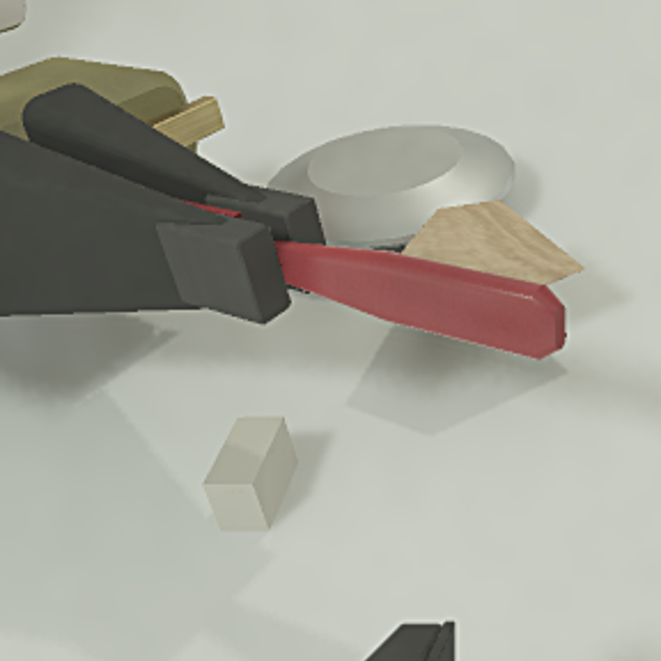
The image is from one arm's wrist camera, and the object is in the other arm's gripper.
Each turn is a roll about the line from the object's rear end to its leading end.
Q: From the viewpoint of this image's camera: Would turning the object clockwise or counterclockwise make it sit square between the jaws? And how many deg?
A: Counterclockwise, 7.5°
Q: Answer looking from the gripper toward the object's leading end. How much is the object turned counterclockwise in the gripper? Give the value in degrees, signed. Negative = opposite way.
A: 7.5
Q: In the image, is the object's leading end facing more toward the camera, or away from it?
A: Toward
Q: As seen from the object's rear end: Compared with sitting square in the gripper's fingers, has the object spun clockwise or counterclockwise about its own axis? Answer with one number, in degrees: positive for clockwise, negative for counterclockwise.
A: -7.5
